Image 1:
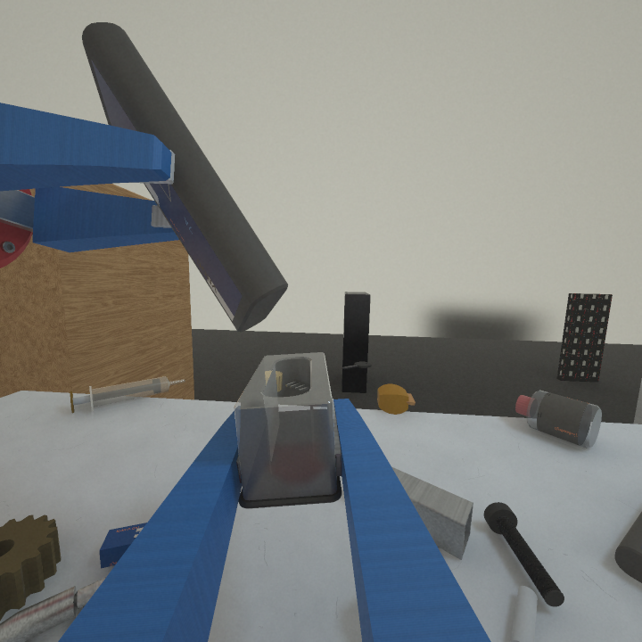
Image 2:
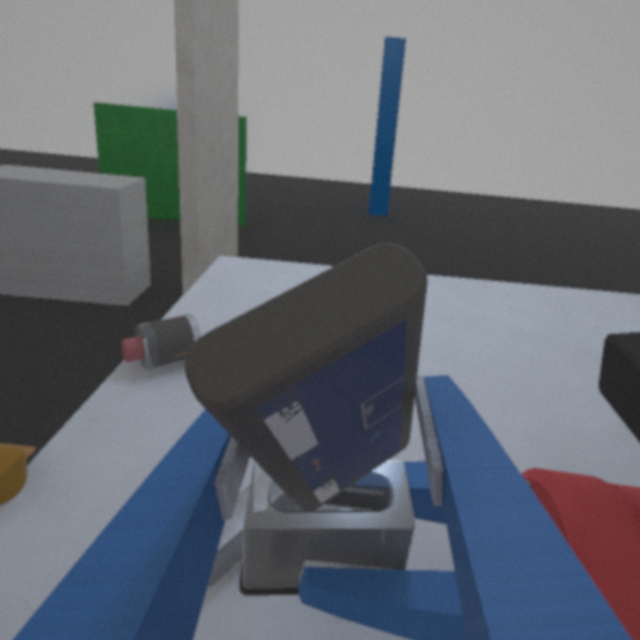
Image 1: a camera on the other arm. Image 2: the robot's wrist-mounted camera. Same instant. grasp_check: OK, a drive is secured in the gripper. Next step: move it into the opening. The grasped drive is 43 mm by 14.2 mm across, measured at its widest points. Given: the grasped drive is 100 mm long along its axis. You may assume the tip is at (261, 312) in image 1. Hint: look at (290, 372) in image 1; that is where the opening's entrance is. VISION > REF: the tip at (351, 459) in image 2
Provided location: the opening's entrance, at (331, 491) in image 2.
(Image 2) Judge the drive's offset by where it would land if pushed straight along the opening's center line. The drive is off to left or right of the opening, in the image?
Right
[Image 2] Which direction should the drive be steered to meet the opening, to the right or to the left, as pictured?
It should be steered to the left.
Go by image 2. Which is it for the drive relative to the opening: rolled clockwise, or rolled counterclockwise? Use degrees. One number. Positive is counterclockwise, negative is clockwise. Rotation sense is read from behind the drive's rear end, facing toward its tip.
28.0
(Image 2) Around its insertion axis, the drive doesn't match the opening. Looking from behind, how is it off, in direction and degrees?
Counter-clockwise by 28.0°
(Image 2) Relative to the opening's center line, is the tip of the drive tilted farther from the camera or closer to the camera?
farther
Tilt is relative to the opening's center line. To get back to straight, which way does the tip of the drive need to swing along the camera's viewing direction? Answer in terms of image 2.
Toward the camera
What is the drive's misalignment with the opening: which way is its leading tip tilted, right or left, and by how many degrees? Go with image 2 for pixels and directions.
Right, 6.2 degrees
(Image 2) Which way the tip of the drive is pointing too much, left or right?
It points too much to the right.
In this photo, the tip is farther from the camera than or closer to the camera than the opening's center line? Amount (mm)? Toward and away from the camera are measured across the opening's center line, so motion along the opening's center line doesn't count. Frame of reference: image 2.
8 mm closer
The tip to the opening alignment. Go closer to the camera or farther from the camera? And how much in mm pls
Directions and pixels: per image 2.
8 mm farther
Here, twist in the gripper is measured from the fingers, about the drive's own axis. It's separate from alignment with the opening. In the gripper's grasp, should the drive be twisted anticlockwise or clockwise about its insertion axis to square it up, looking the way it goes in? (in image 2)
Clockwise
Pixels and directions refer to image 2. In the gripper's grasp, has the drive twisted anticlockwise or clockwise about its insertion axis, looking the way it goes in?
Anticlockwise
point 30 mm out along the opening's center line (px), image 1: (284, 296)
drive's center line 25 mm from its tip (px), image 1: (224, 255)
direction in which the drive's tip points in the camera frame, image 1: [0.54, 0.84, -0.03]
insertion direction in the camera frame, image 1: [0.05, 0.99, 0.15]
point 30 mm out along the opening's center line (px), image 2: (337, 427)
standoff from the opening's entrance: 25 mm
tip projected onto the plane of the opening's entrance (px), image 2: (344, 512)
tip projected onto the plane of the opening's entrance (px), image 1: (266, 378)
